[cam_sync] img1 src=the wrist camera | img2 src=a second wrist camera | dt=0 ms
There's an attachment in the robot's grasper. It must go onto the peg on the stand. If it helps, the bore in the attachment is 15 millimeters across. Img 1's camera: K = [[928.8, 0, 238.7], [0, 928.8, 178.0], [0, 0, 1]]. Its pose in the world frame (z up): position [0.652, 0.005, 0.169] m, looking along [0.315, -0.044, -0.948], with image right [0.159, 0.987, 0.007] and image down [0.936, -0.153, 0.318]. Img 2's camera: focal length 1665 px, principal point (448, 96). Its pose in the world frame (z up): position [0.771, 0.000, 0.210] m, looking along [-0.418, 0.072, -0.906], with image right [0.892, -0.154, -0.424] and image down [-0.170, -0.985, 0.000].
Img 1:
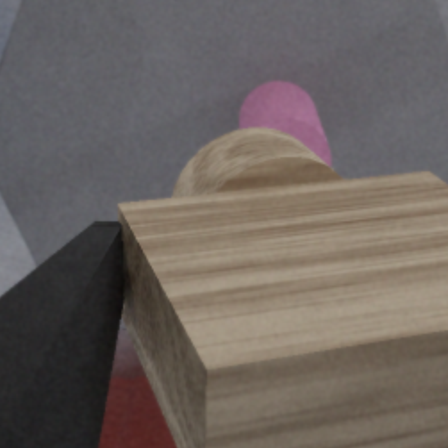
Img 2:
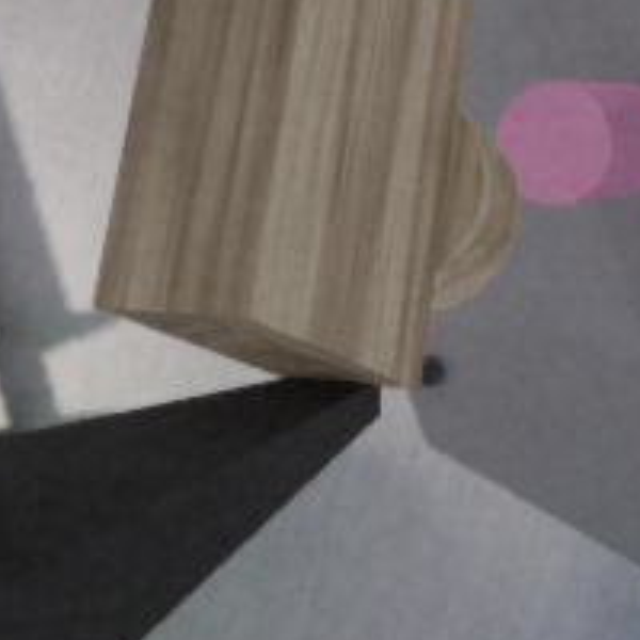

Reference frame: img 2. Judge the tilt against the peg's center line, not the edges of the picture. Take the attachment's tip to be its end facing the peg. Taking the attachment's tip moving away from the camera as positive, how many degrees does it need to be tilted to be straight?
-6°
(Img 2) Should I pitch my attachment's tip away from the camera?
No.
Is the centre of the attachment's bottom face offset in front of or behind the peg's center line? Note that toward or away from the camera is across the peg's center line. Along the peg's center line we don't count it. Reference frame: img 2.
behind
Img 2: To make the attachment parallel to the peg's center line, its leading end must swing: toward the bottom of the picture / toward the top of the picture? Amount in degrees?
18° up
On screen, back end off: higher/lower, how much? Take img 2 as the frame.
Higher, 18°
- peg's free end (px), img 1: (285, 162)
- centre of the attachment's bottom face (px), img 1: (248, 204)
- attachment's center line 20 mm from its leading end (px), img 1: (306, 271)
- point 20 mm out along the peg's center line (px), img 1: (293, 205)
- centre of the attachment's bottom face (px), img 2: (423, 214)
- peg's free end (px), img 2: (552, 143)
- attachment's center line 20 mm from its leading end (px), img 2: (344, 160)
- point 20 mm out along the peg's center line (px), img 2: (484, 148)
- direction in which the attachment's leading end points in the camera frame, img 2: [0.35, 0.31, 0.88]
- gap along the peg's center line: 29 mm
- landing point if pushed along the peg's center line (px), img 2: (527, 198)
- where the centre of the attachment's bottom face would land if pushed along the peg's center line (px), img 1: (245, 142)
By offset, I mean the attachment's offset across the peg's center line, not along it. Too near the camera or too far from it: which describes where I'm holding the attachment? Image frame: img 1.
Too near the camera.
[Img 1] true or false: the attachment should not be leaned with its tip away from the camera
false
